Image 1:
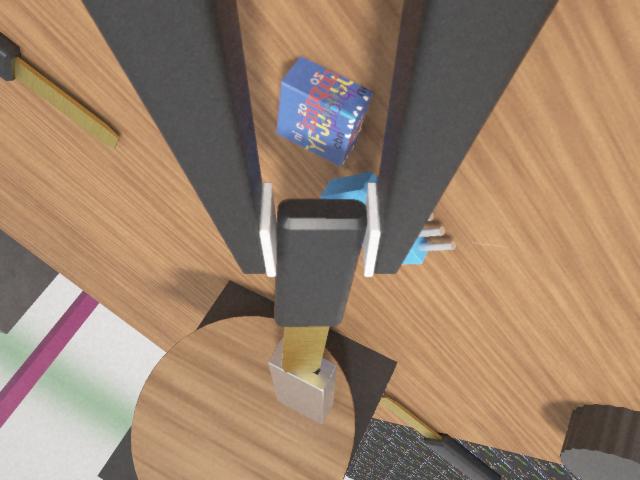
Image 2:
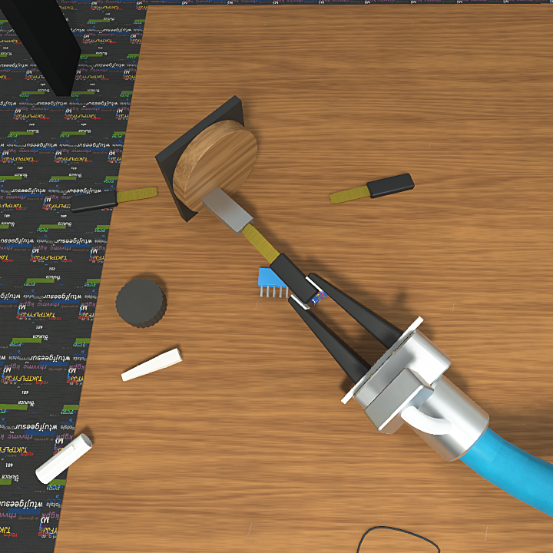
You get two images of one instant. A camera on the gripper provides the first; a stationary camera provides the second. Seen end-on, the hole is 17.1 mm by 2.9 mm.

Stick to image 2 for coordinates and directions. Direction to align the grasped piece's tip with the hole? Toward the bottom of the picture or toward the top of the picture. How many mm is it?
0 mm
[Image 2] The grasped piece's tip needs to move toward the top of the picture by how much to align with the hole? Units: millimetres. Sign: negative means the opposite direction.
0
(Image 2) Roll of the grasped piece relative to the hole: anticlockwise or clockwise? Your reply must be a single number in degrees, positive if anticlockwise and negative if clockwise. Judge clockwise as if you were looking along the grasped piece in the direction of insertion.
30
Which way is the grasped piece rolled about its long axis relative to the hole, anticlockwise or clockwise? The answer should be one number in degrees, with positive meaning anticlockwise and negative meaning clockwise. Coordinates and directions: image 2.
30
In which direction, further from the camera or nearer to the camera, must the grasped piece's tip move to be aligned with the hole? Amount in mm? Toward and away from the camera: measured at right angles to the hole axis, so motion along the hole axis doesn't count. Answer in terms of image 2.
4 mm further
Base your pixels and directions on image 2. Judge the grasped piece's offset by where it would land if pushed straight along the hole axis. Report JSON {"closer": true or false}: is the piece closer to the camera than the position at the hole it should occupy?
{"closer": true}
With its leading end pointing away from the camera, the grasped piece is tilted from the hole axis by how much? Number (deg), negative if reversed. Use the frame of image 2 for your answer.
-4
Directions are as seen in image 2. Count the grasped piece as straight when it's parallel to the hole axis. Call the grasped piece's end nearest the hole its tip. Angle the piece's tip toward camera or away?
away
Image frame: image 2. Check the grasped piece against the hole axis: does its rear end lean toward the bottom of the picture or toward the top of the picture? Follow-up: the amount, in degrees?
4 deg down
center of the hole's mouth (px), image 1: (302, 363)
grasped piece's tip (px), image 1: (300, 371)
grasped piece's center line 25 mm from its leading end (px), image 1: (303, 348)
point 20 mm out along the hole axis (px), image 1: (300, 347)
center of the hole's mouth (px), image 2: (245, 227)
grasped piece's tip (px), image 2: (245, 227)
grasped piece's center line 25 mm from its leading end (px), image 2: (259, 241)
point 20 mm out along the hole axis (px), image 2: (257, 238)
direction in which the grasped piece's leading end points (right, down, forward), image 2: [-0.67, -0.71, 0.20]
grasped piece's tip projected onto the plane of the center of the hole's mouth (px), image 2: (244, 226)
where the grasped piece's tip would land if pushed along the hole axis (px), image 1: (300, 372)
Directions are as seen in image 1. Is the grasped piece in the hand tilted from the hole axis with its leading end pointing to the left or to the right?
left
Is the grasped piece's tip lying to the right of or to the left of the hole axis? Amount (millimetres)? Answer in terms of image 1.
1 mm left
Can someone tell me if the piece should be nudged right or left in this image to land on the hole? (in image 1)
It should be nudged right.
